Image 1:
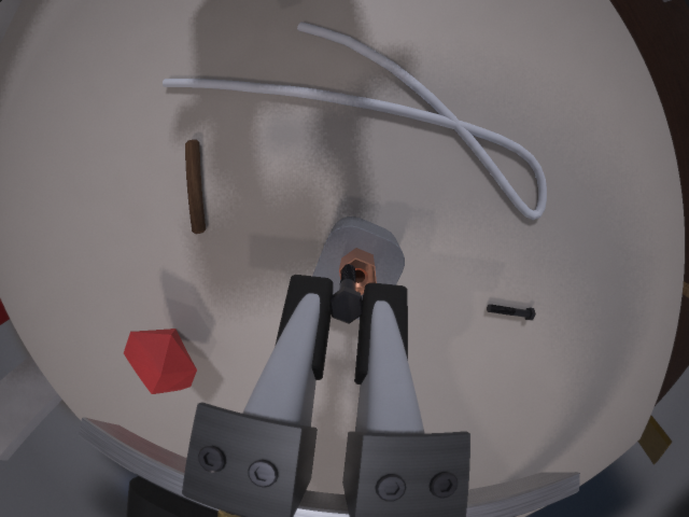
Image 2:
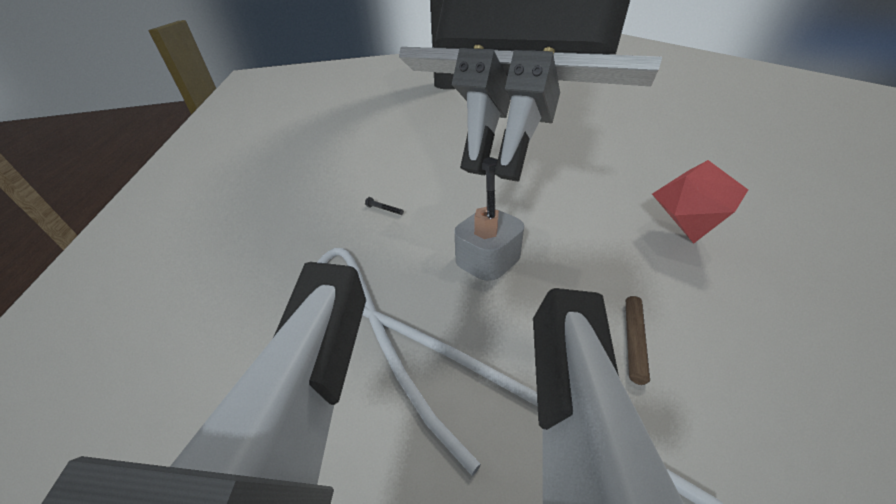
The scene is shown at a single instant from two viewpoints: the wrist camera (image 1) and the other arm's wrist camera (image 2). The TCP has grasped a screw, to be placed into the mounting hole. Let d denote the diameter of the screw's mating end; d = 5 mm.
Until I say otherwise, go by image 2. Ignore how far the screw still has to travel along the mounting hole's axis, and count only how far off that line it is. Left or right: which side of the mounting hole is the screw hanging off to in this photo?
right

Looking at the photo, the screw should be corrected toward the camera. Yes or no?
No

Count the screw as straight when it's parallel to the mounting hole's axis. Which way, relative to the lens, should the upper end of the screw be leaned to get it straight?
Away from the lens

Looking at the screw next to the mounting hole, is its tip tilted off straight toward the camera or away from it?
Its tip is tilted off away from the camera.

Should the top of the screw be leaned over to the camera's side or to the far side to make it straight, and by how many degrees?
To the far side, 5 degrees.

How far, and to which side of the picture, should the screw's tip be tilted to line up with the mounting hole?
3° to the left

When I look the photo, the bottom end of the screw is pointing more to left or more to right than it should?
right
